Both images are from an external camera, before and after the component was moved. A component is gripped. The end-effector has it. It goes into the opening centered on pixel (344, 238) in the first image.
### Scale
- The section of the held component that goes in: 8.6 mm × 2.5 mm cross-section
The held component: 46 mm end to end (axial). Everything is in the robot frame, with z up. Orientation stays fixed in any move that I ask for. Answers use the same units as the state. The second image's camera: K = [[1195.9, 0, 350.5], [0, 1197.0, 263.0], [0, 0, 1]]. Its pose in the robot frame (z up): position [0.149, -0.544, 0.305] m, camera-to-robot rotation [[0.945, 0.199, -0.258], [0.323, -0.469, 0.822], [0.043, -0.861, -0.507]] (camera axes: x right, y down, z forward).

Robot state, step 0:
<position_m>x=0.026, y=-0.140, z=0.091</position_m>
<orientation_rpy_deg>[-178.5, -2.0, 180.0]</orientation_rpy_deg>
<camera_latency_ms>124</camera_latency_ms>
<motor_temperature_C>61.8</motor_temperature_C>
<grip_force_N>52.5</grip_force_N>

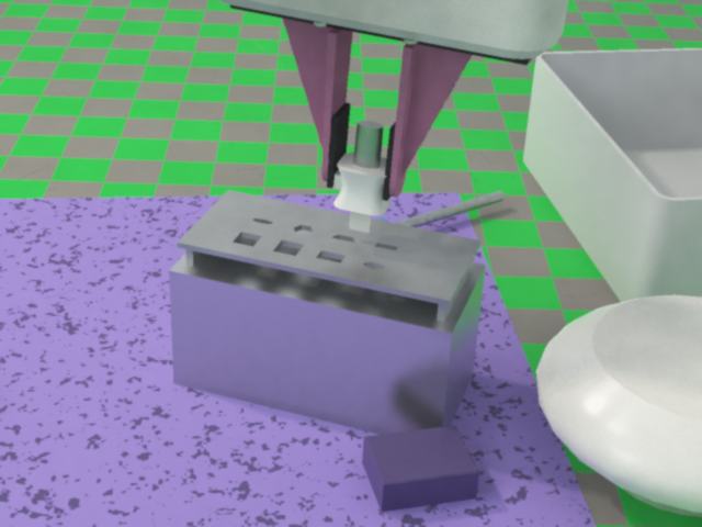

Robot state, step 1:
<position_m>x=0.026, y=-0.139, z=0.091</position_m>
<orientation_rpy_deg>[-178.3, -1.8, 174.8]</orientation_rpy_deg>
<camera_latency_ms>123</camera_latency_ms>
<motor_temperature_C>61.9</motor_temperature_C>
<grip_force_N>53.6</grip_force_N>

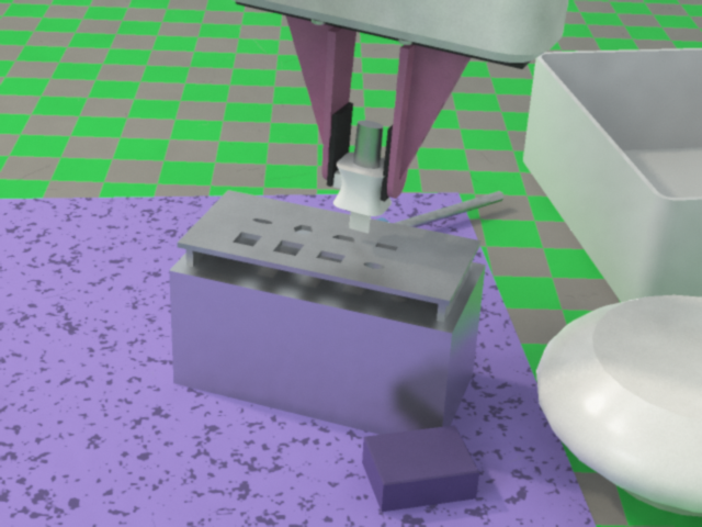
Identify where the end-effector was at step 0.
x=0.026, y=-0.140, z=0.091

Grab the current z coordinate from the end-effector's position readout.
0.091
